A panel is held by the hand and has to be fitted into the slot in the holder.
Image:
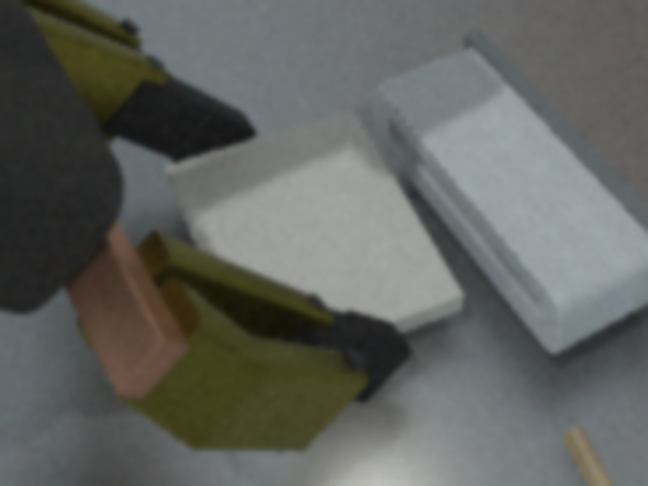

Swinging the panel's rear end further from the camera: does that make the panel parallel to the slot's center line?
No

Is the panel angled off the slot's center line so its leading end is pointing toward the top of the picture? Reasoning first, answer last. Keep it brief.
Leading end at (405, 202)
30 mm back along its center line: (285, 244)
If it were straight, that would be at (291, 254)
The difference has a component of 11.9 px toward the top of the picture
At about 4.34 px/mm, that's 11.9 / 4.34 = 2.7 mm
Its rear end leans asin(2.7 / 30) = 5° that way, so its leading end points toward the bottom of the picture
=> No

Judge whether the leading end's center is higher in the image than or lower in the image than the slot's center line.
Higher

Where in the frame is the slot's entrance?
(459, 211)

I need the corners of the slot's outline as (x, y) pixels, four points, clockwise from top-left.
(388, 116), (540, 302), (539, 318), (389, 133)

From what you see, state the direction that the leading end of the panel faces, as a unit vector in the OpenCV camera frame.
[0.88, -0.30, 0.37]

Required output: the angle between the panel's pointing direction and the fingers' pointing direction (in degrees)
50 deg

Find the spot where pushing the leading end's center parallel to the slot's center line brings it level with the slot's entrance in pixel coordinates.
(424, 194)
